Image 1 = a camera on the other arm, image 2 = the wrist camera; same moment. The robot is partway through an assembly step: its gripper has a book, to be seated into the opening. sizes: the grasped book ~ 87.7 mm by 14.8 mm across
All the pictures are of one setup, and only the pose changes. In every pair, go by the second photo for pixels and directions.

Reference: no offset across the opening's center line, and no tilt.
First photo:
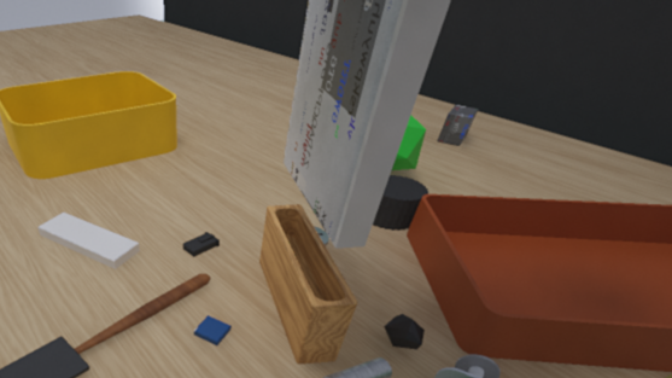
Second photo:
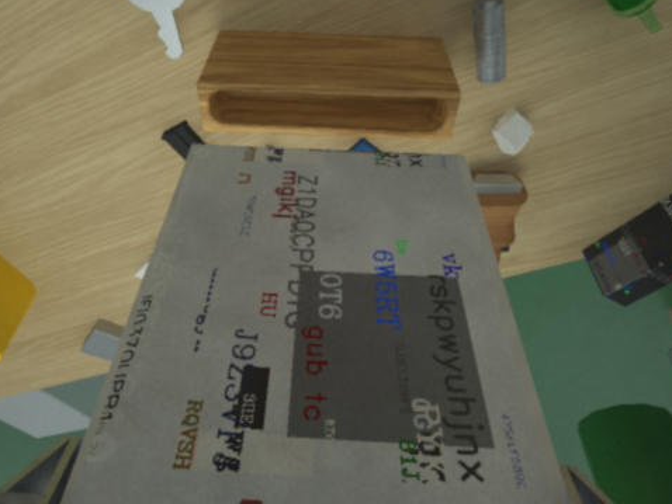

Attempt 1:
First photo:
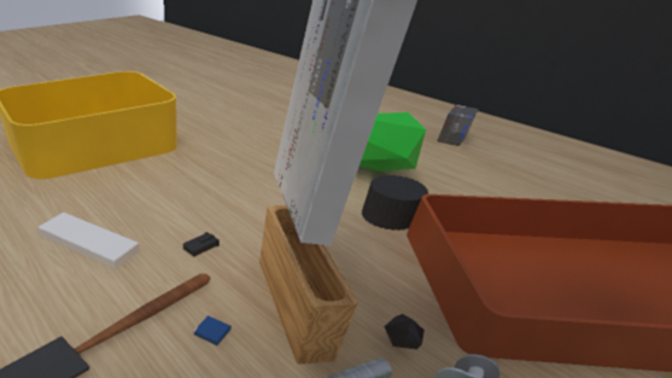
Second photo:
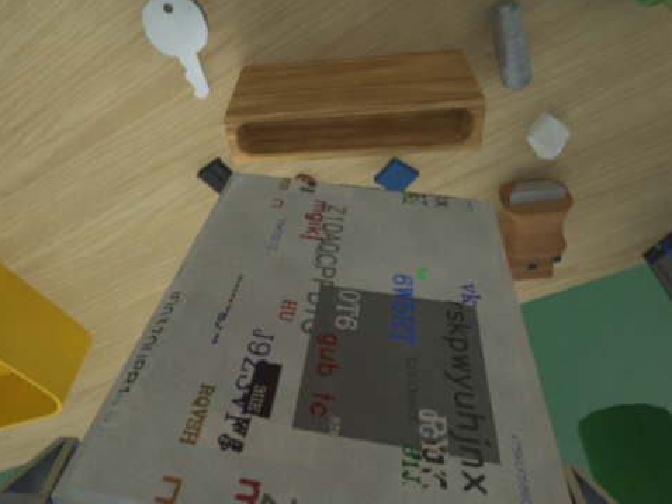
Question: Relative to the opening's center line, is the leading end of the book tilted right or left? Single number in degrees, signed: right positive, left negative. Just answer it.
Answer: 6
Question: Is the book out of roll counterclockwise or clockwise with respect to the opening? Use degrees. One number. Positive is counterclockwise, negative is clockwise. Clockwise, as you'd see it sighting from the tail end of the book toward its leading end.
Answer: -7

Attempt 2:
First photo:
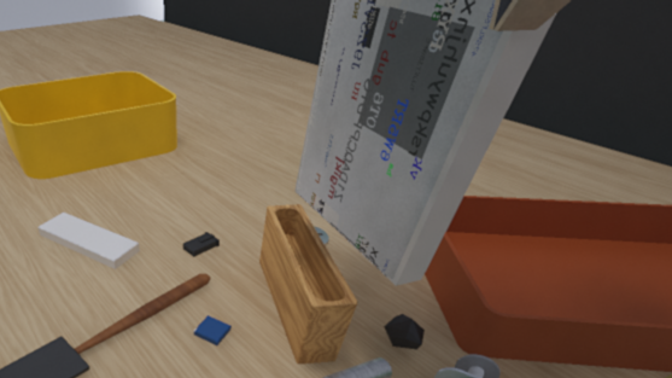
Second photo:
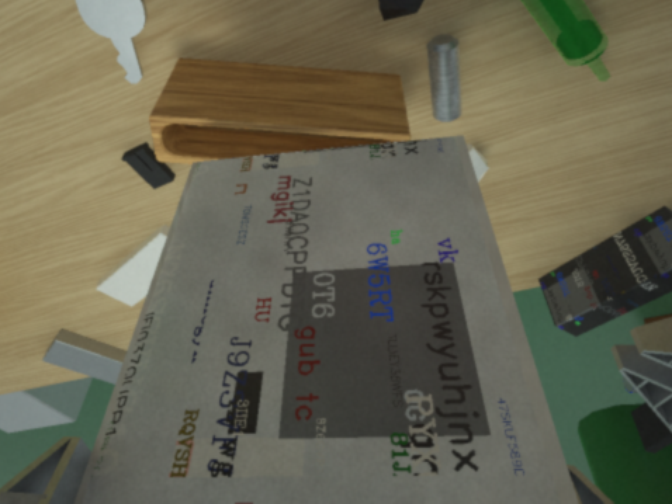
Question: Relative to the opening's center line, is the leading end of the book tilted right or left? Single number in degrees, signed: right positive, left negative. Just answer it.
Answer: 0
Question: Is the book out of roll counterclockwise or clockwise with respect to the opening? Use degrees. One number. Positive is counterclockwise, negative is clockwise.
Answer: 13

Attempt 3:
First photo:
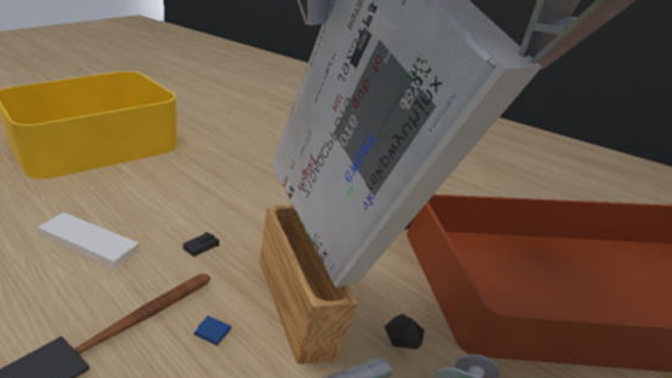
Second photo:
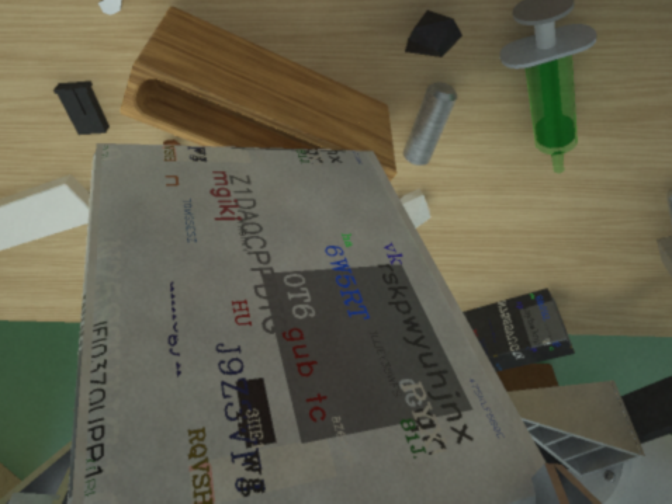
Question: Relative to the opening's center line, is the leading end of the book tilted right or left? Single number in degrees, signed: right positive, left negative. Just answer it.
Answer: -18
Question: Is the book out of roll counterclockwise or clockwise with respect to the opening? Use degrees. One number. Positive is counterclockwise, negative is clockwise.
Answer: 12
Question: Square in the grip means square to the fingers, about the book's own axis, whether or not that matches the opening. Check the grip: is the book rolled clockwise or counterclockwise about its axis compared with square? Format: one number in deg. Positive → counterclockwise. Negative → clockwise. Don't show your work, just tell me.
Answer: -14

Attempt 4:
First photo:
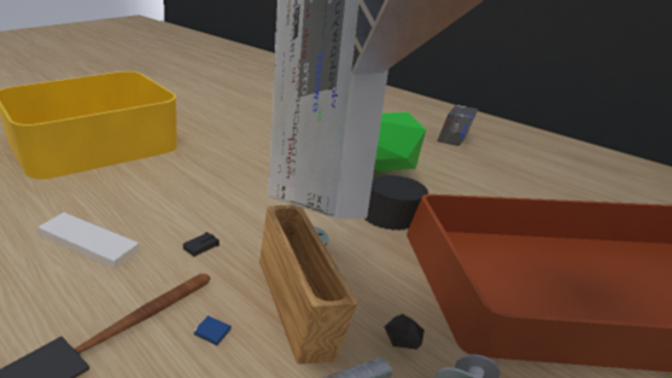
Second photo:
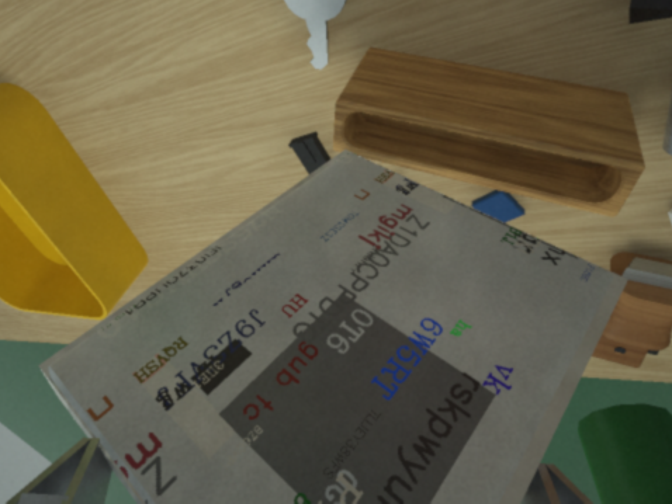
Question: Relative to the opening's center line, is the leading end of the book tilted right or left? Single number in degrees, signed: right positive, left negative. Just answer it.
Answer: 21
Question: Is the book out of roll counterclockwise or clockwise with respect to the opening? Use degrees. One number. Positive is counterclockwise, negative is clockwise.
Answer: 4

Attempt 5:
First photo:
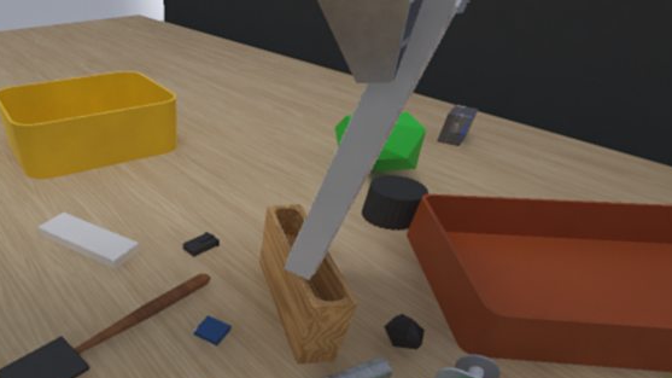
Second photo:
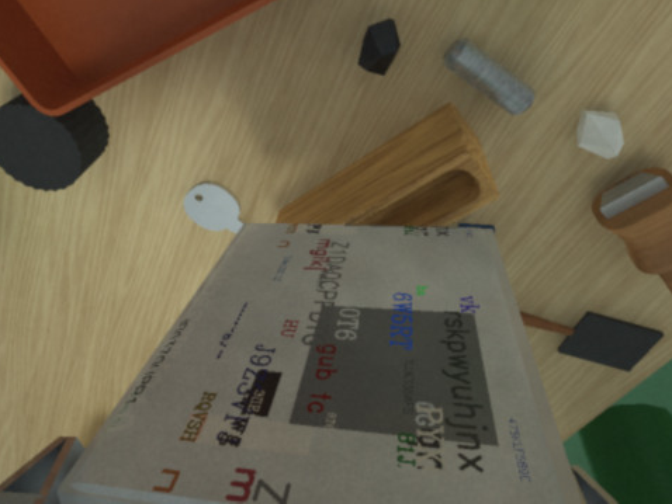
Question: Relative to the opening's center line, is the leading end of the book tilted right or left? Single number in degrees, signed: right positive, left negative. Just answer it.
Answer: 4
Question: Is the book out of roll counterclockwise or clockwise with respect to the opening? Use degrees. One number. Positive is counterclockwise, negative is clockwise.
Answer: -34
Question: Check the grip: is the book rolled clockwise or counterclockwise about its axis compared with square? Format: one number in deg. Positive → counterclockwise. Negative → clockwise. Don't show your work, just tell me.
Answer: 6
